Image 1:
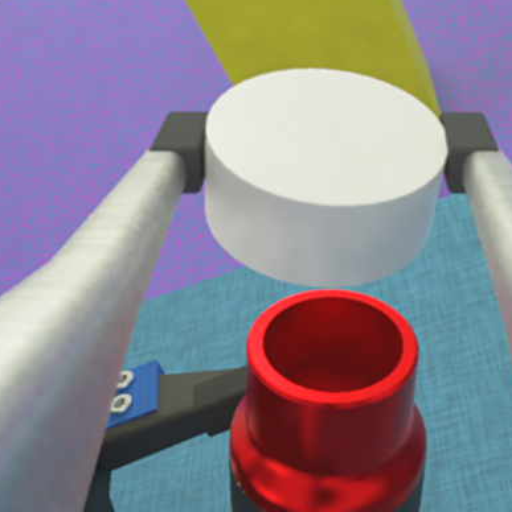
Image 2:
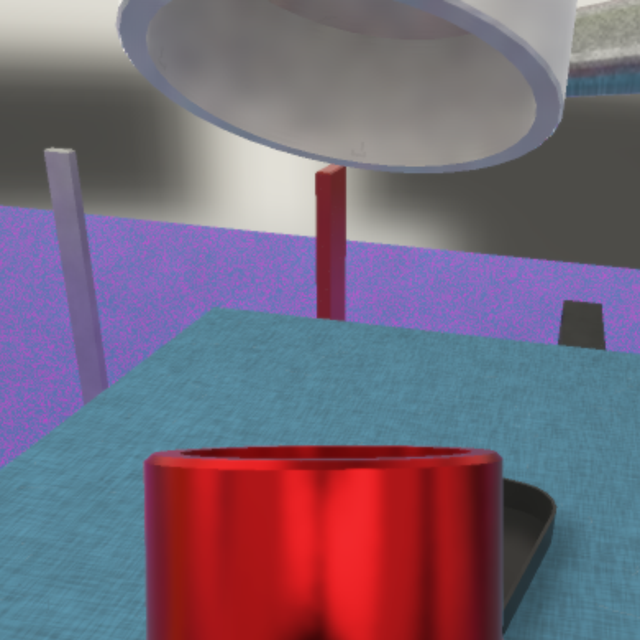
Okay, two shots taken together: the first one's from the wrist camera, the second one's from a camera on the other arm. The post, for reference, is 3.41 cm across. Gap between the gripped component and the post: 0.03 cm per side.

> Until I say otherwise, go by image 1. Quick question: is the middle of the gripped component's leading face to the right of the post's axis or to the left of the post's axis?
left

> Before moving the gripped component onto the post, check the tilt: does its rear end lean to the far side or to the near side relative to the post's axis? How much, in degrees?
6.8° to the near side

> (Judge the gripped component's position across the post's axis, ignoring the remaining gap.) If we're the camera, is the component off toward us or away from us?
toward us

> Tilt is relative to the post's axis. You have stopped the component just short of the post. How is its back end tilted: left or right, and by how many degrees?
Right, 3.8°

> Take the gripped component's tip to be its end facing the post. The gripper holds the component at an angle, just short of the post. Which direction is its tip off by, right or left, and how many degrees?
Left, 3.8 degrees

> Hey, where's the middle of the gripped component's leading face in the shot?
[319, 208]

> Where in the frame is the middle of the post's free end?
[333, 341]

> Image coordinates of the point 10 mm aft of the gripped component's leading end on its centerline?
[324, 162]

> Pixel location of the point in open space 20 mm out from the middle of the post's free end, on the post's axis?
[336, 257]

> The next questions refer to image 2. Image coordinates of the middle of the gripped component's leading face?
[346, 94]

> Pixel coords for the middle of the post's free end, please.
[328, 451]

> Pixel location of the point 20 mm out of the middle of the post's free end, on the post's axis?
[327, 243]

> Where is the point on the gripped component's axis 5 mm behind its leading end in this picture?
[353, 40]

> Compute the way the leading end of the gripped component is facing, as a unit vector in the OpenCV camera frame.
[-0.13, 0.99, -0.01]

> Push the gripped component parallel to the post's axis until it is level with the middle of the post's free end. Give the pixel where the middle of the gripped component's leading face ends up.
[347, 453]

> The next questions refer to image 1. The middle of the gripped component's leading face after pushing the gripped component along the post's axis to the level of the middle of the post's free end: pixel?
[314, 350]

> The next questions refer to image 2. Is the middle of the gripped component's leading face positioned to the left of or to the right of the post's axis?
right

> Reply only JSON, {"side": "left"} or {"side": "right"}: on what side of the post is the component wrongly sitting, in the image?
{"side": "right"}
